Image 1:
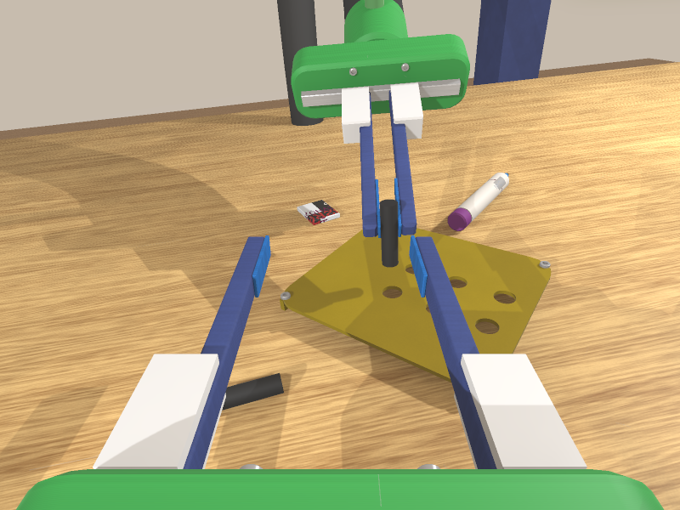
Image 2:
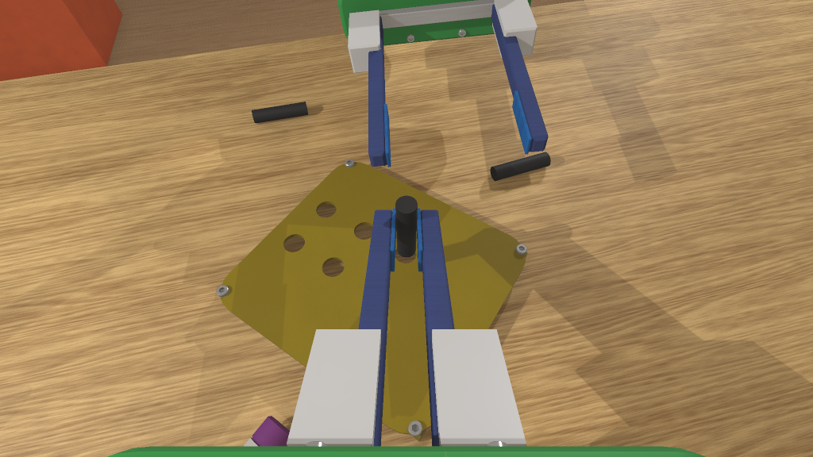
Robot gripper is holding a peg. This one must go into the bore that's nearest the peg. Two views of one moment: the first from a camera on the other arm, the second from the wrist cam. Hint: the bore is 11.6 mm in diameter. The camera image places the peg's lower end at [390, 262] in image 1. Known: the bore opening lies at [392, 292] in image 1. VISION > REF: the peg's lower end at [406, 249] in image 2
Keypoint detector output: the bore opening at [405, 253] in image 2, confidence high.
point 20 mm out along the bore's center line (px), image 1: [392, 262]
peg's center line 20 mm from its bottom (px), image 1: [389, 231]
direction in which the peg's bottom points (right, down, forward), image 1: [0.08, 0.85, 0.51]
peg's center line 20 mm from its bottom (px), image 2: [406, 226]
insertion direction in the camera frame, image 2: [0.01, 0.57, 0.82]
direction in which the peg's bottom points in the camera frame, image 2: [0.00, 0.55, 0.84]
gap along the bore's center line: 15.5 mm
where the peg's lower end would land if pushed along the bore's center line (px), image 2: [406, 264]
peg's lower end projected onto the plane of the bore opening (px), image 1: [390, 284]
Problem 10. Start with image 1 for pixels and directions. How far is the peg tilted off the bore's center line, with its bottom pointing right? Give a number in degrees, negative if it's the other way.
1
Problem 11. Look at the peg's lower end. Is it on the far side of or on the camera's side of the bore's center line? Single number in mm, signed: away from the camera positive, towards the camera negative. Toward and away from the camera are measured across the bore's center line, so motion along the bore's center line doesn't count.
6.8
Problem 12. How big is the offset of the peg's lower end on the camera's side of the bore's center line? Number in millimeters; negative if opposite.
-6.8
